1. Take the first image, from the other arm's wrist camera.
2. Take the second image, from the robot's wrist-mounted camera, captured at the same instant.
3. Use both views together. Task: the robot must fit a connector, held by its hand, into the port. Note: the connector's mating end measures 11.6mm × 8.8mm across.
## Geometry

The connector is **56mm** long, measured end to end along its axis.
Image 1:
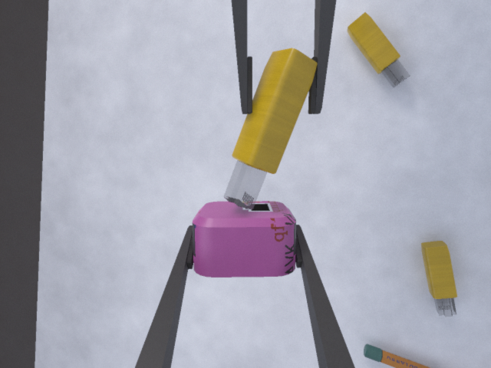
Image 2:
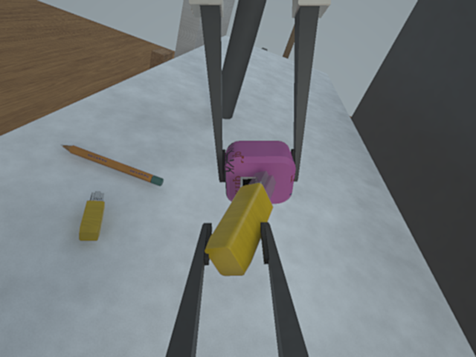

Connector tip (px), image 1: (238, 202)
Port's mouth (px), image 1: (259, 207)
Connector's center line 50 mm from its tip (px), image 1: (288, 73)
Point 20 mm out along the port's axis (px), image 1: (260, 157)
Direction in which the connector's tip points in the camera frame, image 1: [-0.36, 0.93, 0.12]
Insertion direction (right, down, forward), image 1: [0.00, 0.99, 0.15]
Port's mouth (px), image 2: (248, 187)
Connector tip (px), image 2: (265, 180)
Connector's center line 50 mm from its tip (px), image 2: (230, 251)
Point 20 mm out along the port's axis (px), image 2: (250, 211)
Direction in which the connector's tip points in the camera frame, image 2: [0.33, -0.54, 0.77]
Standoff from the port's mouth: 0.0036 m
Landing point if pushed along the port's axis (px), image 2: (264, 176)
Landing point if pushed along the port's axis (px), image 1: (238, 211)

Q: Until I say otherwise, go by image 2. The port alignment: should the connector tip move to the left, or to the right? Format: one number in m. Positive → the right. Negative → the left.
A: -0.0093

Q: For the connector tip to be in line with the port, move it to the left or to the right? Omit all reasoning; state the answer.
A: Left

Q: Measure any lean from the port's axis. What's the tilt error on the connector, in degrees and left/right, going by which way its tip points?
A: 21° right

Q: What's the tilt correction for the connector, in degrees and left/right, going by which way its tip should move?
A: 21° left

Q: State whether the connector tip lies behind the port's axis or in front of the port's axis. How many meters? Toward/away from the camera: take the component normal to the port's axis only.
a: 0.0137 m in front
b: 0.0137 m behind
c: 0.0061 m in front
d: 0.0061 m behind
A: c

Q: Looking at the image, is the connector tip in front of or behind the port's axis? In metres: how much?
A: In front, 0.0061 m

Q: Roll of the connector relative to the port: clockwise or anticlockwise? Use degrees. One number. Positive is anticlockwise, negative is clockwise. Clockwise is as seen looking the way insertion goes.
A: +27
